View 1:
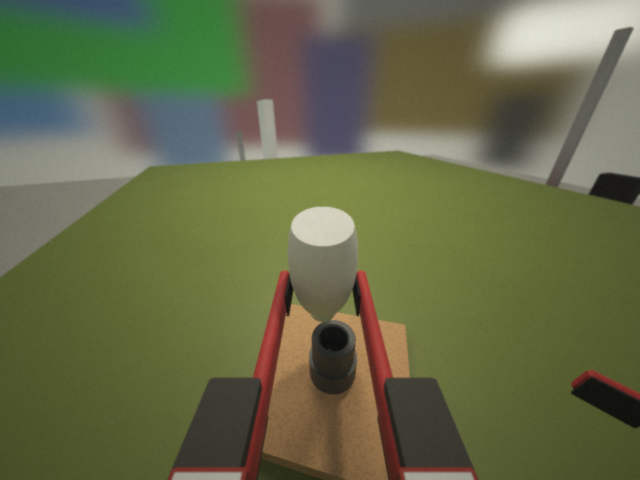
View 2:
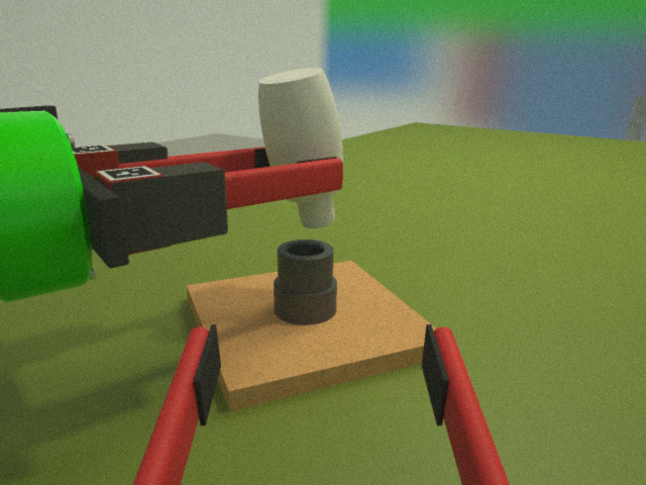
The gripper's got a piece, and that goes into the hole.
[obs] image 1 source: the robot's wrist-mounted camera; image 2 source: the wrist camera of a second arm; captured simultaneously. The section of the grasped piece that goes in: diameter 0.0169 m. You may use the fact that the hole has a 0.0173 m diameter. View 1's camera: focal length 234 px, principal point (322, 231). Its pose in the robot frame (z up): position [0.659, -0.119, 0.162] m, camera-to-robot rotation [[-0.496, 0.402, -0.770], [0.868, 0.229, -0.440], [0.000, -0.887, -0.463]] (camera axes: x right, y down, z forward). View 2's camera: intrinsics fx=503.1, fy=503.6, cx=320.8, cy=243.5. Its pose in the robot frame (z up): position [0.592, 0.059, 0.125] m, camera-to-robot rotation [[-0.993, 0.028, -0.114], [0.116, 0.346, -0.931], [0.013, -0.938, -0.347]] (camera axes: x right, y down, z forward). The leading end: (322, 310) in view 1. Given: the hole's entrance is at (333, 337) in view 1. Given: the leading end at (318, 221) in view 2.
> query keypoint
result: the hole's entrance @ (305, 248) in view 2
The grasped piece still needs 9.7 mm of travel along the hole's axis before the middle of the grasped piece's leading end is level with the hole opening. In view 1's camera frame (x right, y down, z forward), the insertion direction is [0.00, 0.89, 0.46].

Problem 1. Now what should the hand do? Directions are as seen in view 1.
Tilt the piece's top 13 degrees farther from the camera, pivoting on its leading end. Move the piece 7 mm right and 12 mm closer to the camera. Then push it straight in.
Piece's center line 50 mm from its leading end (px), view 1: (322, 254)
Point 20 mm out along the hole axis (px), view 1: (334, 312)
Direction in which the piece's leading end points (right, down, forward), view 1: [0.00, 0.76, 0.65]
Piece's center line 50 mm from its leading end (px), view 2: (299, 119)
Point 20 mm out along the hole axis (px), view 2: (305, 207)
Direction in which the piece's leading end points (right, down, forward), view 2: [0.17, 0.87, 0.46]
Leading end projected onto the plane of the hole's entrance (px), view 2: (318, 239)
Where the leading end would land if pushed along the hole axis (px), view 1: (322, 321)

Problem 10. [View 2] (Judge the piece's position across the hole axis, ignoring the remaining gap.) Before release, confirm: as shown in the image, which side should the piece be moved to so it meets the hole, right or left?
Left

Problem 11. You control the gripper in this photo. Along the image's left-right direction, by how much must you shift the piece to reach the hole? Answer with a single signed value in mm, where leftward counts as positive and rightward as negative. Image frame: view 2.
+6 mm
